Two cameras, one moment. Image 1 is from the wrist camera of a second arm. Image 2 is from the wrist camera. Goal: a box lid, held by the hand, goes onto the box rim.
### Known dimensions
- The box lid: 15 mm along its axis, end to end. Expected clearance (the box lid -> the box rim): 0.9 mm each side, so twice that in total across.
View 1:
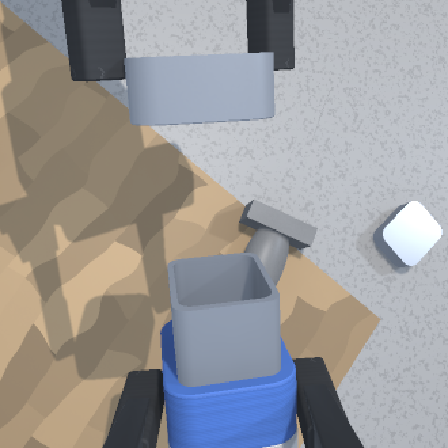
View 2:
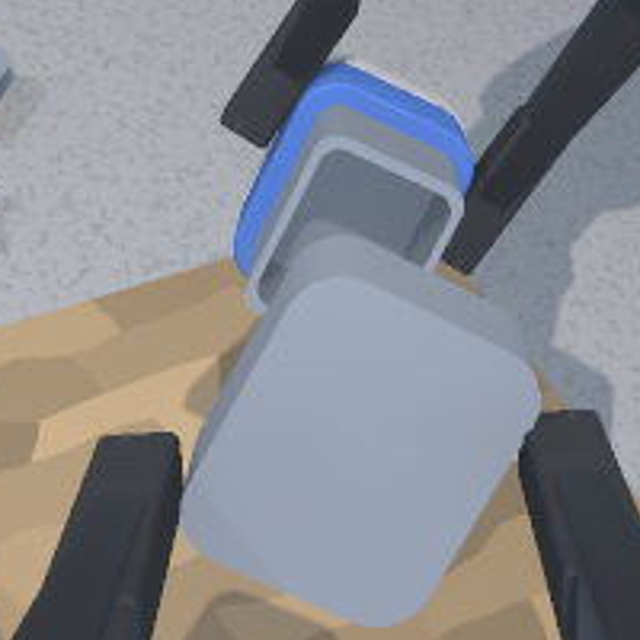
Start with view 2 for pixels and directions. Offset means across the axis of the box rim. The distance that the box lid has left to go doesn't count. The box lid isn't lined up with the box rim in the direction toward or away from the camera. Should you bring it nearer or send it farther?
Nearer
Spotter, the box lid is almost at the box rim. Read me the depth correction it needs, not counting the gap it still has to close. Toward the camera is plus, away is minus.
+4.3 mm
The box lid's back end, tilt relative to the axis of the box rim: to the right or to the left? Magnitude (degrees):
0°
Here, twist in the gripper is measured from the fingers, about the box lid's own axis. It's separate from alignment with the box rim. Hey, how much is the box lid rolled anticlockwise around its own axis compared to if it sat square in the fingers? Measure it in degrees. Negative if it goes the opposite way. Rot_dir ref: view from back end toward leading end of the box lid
-30
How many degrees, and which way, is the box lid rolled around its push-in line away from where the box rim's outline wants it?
2° clockwise.
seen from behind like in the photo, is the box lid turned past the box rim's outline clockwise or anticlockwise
clockwise
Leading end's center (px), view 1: (200, 114)
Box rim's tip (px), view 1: (219, 278)
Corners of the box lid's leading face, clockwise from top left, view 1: (137, 110), (251, 104), (280, 118), (128, 127)
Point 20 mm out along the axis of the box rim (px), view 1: (215, 208)
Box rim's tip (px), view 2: (353, 250)
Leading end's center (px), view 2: (358, 400)
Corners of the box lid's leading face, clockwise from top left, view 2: (318, 215), (543, 327), (396, 573), (175, 473)
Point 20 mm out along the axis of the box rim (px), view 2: (354, 297)
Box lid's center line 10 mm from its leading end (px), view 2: (359, 438)
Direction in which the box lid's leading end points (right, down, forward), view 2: [-0.06, -0.21, 0.98]
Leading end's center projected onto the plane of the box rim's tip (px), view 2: (355, 274)
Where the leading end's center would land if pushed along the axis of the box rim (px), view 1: (209, 273)
